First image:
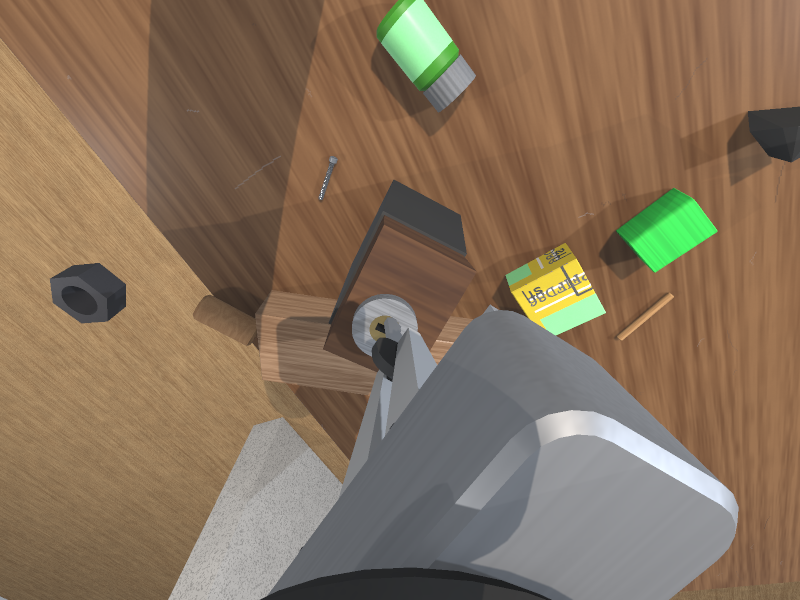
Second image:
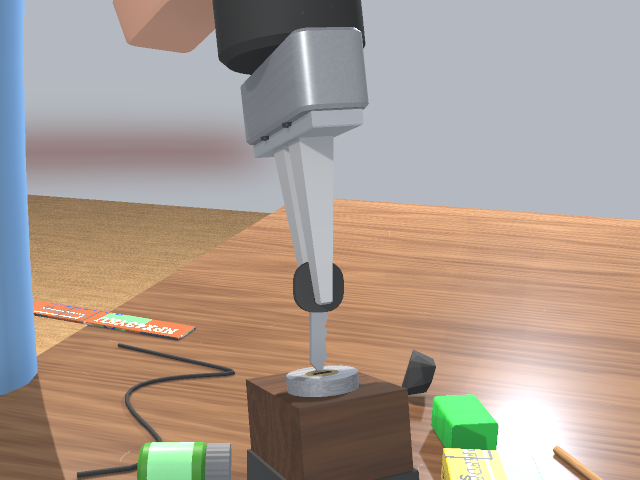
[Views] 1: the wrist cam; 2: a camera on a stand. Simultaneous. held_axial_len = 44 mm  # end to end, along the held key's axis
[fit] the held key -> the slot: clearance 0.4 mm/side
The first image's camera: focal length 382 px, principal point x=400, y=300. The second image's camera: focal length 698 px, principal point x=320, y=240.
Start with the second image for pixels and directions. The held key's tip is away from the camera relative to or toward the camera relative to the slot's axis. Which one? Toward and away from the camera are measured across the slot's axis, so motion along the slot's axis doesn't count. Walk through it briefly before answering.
The second image: tip at x=319, y=369, slot at x=322, y=372
The first image: tip at x=392, y=320, slot at x=384, y=329
Let g be the gap along the axis, d the offset away from the second image's camera, and s the offset to the right in the second image
s ≈ -1.0 mm
In the second image it looks 1.3 mm out along the axis: 0.98 g + 0.2 d = 1.3
In the first image it looks 3.2 mm across the axis (right is positive): 0.75 d + 0.66 s = 3.2
Solving: g = 0.3 mm, d = 5.1 mm
Final answer: Away

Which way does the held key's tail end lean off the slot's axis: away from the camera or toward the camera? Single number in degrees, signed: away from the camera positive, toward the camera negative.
1

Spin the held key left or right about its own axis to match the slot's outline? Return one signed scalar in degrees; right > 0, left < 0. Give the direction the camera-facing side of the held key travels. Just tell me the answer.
5

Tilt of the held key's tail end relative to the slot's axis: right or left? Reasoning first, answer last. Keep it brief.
Tip at x=319, y=369
20 mm back along its center line: x=318, y=320
If it were straight, that would be at x=315, y=320
The difference has a component of 3.3 px right
At about 2.49 px/mm, that's 3.3 / 2.49 = 1.3 mm
Its tail end leans asin(1.3 / 20) = 4° that way, so its tip points left
Final answer: Right
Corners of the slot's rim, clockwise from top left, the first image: x=378, y=322, x=394, y=330, x=391, y=336, x=374, y=329
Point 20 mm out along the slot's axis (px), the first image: x=384, y=351
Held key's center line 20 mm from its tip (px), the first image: x=396, y=343
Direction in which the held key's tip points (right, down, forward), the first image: [-0.10, -0.37, 0.92]
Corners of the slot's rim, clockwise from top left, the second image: x=311, y=373, x=329, y=370, x=333, y=372, x=314, y=375
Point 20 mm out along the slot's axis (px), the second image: x=318, y=322
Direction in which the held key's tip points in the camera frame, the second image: [0.01, 1.00, -0.01]
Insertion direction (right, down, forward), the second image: [0.08, 1.00, 0.01]
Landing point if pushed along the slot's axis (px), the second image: x=319, y=370
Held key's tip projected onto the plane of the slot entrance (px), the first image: x=392, y=320
